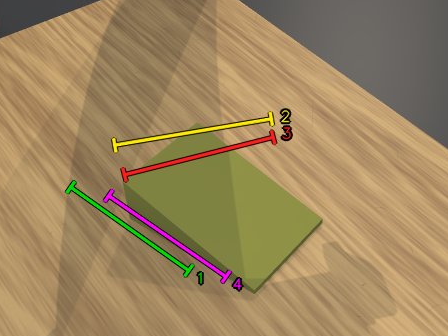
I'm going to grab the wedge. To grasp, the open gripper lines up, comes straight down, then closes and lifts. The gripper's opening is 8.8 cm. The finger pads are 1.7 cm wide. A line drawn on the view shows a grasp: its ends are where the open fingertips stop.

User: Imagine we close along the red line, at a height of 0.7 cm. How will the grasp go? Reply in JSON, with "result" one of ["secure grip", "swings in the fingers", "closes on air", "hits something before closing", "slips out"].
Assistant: {"result": "slips out"}
